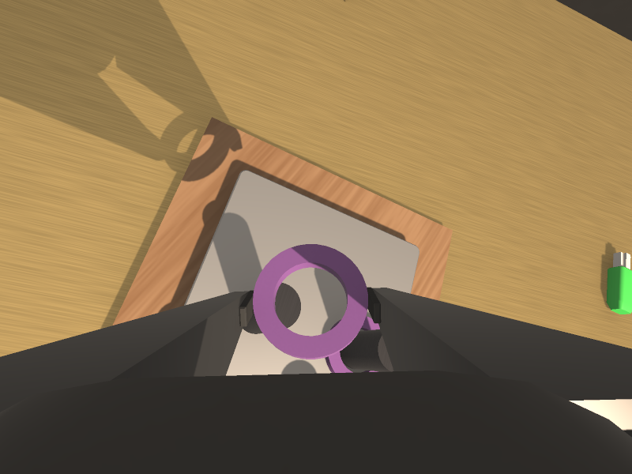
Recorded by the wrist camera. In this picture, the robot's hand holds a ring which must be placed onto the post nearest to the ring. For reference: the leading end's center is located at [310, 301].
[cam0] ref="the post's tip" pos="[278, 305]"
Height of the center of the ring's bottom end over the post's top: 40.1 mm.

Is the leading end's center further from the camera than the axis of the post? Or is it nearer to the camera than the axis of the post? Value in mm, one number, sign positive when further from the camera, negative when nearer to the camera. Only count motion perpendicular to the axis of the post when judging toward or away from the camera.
0.1
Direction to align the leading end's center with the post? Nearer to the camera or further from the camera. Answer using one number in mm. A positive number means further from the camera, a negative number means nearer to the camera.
-0.1
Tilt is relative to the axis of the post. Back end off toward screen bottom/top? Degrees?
Toward screen top, 13°
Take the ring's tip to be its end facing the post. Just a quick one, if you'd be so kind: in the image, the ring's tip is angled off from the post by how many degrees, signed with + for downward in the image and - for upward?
+13°
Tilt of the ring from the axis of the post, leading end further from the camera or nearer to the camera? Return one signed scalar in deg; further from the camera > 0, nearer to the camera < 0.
18
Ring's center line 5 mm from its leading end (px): [310, 298]
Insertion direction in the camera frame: [-0.34, 0.25, 0.91]
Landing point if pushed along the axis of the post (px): [280, 311]
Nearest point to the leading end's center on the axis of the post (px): [308, 294]
